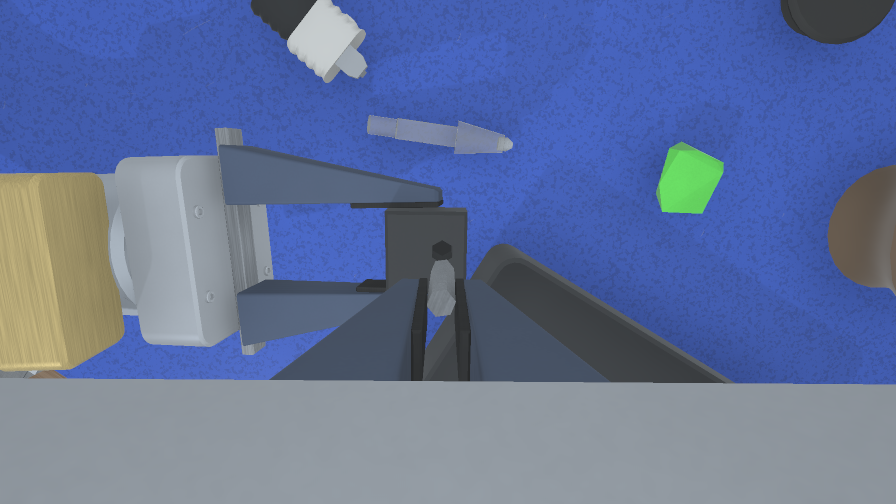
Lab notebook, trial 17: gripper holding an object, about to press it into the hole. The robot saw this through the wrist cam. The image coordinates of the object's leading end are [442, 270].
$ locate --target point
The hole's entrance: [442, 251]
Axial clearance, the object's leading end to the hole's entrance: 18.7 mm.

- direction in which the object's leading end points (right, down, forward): [0.00, -0.21, 0.98]
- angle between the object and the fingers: 2°
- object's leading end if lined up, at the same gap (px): [442, 263]
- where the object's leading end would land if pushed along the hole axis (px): [442, 257]
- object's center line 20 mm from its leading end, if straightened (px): [442, 286]

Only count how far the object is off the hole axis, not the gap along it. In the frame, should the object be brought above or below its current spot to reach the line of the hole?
Above

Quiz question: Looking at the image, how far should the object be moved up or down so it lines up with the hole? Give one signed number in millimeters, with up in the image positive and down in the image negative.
+2.3 mm

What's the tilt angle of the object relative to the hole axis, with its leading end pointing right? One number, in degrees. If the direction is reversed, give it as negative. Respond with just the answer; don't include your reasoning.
1

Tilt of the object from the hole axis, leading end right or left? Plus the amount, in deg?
right, 1°

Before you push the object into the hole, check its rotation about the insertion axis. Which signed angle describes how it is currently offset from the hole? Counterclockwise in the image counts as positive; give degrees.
-21°

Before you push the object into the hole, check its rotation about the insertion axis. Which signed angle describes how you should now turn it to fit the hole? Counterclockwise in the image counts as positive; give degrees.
+21°
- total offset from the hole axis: 2.3 mm
